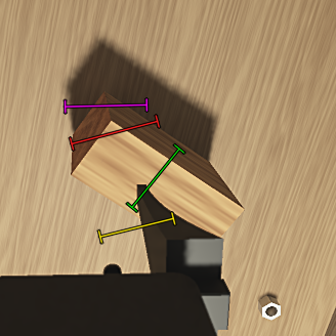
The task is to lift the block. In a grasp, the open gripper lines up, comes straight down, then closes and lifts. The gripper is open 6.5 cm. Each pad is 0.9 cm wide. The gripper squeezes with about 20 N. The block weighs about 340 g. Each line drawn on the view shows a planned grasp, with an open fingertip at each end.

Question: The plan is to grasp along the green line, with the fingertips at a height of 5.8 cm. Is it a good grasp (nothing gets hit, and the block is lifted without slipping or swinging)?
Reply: Yes.
